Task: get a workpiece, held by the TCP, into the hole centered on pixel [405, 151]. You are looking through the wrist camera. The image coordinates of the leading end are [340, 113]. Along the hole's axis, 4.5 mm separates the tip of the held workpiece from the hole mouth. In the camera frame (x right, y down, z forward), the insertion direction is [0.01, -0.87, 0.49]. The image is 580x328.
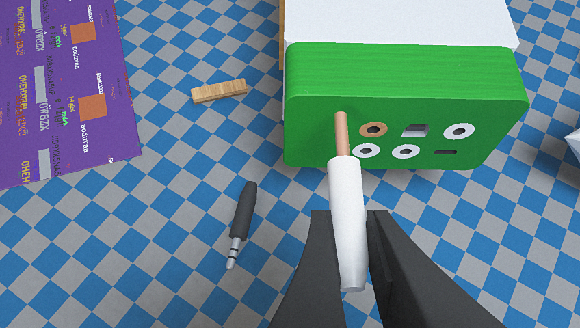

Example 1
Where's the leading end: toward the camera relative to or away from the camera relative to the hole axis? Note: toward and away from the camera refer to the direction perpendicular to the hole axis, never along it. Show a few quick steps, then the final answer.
Leading end at [340, 113], hole at [405, 151]
Gap along the axis ≈ 4.5 mm
Pushed straight in, it lands at [339, 102]
Its miss has a component of 56.5 px toward the camera
Scale that way ≈ 1.57 px/mm
Offset = 56.5 / 1.57 = 36.0 mm
Final answer: Toward

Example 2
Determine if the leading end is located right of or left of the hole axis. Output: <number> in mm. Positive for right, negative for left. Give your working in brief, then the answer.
Leading end at [340, 113], hole at [405, 151]
Gap along the axis ≈ 4.5 mm
Pushed straight in, it lands at [339, 102]
Its miss has a component of 60.0 px left
Scale that way ≈ 2.92 px/mm
Offset = 60.0 / 2.92 = 20.5 mm
Final answer: -20.5
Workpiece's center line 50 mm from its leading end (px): [350, 272]
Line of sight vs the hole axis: 60 degrees
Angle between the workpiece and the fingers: 32 degrees
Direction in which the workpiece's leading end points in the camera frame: [0.00, -0.87, 0.49]
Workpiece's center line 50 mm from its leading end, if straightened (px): [350, 271]
